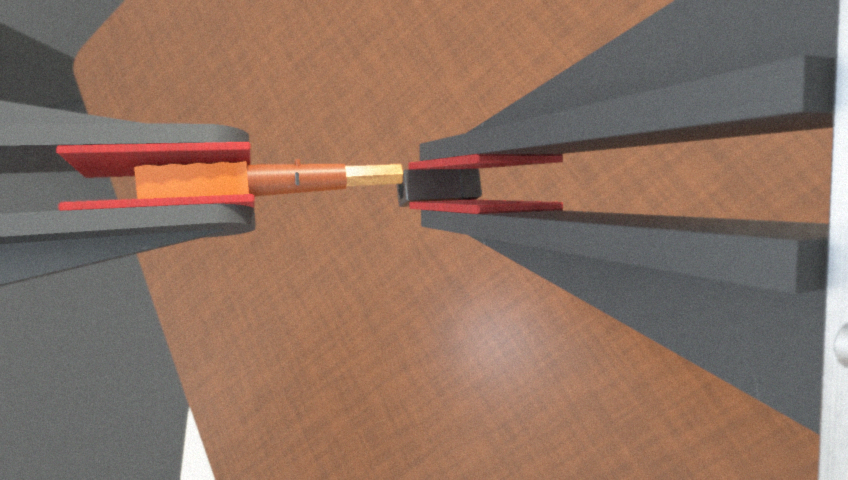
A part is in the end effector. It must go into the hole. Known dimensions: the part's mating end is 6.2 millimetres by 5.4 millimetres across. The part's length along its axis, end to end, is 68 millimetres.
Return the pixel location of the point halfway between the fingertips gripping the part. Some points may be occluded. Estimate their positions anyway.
[252, 182]

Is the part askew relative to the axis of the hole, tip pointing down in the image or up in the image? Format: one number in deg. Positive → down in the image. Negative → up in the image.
0

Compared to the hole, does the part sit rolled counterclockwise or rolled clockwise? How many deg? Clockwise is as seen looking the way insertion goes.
clockwise, 14 degrees

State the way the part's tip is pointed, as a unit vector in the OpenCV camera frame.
[0.96, -0.08, 0.27]

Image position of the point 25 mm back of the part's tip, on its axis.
[311, 178]

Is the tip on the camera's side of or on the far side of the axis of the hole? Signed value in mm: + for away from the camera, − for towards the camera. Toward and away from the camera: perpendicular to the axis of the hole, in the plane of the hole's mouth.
-6

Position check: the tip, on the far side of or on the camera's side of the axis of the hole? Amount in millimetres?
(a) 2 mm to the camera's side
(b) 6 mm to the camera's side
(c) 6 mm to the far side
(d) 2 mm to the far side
b

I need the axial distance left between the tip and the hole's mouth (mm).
2 mm

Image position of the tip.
[400, 173]

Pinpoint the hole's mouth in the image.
[401, 188]

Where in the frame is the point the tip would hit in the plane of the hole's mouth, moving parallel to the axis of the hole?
[405, 173]

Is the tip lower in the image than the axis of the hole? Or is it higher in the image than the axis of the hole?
higher

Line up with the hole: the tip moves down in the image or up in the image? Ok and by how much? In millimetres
down, 4 mm

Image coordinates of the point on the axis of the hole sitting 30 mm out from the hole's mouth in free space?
[298, 193]

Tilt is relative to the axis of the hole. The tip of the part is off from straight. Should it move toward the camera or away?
away

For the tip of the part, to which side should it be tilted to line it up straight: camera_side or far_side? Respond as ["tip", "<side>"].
["tip", "far_side"]
